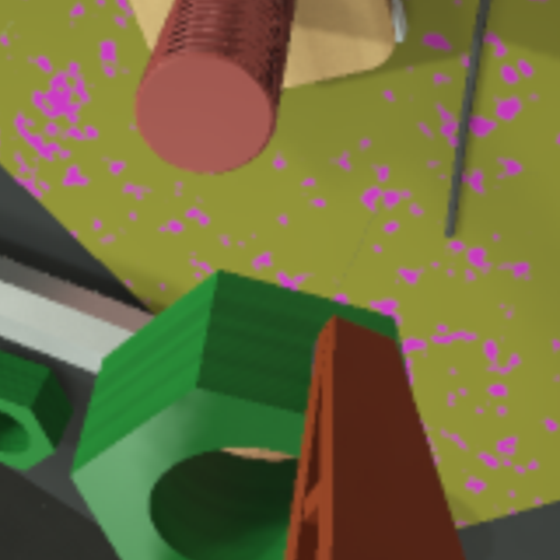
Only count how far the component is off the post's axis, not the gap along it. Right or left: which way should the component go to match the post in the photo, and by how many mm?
Left, 13.6 mm

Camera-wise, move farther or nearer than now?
Nearer

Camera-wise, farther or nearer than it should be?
Farther
